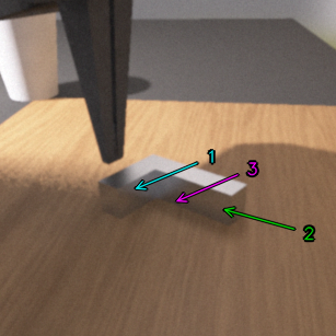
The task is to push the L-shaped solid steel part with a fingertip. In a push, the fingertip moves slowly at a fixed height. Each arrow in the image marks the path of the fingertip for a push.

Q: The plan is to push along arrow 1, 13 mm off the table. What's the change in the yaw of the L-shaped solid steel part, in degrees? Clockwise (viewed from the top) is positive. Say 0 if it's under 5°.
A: -41

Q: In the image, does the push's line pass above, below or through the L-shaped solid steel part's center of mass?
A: Above it

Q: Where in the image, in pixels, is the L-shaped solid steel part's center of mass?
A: (170, 188)

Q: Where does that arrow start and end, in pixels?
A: From (197, 163) to (136, 188)
